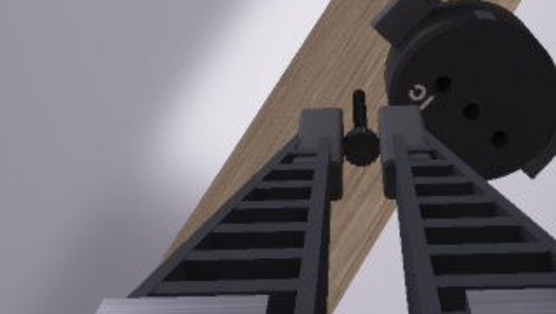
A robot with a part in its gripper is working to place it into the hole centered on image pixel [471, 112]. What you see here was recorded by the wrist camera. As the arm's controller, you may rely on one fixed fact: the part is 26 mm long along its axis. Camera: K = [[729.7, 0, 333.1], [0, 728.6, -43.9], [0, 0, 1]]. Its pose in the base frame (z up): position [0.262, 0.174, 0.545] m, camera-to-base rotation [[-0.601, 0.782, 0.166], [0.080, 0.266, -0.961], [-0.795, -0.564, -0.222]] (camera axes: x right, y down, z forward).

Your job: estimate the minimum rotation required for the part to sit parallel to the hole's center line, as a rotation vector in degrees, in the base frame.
[1, 0, 1]
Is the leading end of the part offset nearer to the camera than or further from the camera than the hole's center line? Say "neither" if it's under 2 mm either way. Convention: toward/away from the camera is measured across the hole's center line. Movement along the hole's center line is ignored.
Nearer
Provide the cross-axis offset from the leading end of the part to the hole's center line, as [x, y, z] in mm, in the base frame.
[-8.8, 3.5, -28.0]
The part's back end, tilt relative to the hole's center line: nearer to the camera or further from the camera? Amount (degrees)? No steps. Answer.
Further, 1°
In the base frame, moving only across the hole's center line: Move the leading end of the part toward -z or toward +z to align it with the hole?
-z
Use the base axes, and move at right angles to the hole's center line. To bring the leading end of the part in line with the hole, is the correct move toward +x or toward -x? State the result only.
-x
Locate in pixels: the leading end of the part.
(358, 95)
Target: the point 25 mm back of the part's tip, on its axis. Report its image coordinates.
(361, 147)
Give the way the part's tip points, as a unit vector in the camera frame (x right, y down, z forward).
[0.01, -0.21, 0.98]
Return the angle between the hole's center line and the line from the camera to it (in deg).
25°
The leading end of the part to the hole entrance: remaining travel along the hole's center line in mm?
14 mm
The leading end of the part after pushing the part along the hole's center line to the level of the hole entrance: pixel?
(357, 73)
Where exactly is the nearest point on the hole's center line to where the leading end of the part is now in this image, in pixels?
(482, 137)
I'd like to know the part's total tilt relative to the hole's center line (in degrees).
1°
